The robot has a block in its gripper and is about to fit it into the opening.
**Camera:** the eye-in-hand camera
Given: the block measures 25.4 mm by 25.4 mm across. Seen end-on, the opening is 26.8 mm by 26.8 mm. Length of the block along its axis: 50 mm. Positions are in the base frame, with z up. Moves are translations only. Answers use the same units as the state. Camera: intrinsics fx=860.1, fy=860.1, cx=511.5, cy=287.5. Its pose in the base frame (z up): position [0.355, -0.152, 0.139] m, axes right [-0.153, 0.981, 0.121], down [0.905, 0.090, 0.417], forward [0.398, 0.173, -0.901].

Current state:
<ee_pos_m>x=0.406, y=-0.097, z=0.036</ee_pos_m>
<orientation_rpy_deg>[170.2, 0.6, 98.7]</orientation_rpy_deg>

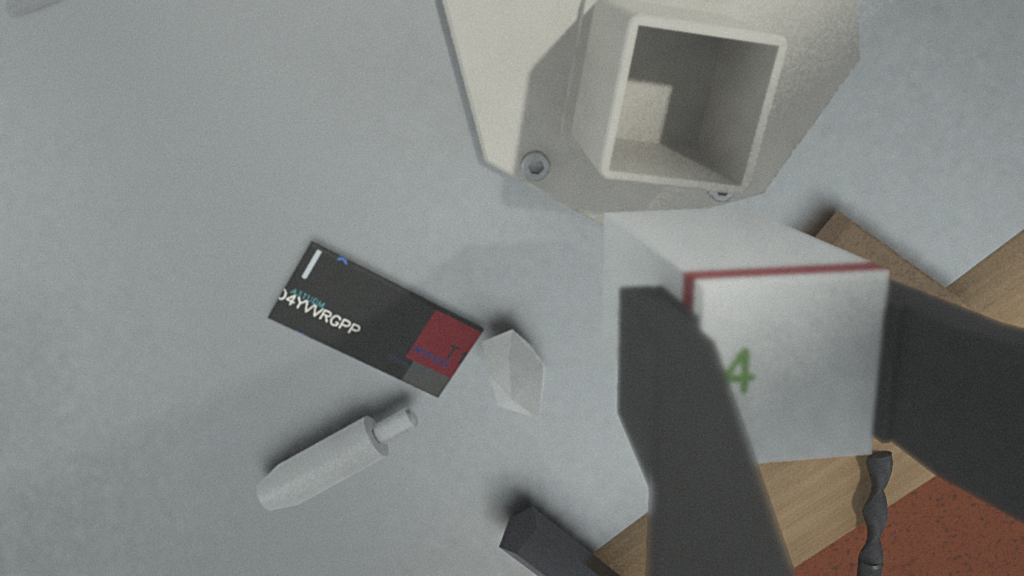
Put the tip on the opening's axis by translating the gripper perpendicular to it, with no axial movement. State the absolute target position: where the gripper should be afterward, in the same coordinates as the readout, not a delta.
x=0.378, y=-0.095, z=0.036
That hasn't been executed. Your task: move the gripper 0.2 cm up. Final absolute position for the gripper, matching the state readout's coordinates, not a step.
x=0.406, y=-0.097, z=0.038
